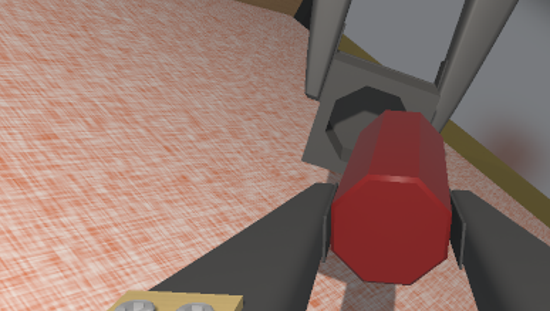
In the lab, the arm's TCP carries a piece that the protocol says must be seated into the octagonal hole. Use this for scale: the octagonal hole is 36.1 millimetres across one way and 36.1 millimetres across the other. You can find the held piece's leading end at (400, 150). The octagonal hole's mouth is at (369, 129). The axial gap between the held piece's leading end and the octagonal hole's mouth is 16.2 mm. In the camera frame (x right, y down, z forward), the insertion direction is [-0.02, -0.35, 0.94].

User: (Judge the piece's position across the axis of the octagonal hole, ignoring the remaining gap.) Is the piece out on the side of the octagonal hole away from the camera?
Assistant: Yes
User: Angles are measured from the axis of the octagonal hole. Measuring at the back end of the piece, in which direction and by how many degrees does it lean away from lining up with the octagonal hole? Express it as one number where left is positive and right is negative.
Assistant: +5°
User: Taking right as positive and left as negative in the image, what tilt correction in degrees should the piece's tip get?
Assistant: -5°
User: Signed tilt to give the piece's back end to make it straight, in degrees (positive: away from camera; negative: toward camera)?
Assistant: +2°
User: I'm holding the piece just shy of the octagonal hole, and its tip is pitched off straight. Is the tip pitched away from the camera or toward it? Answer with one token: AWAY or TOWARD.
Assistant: AWAY
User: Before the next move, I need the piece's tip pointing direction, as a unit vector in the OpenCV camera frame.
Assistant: [0.07, -0.32, 0.94]
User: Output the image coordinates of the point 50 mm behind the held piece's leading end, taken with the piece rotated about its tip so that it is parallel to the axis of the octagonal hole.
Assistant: (407, 200)
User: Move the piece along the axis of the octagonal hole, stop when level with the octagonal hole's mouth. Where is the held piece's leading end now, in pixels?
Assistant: (398, 138)
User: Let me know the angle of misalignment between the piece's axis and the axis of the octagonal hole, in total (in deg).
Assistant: 5 degrees
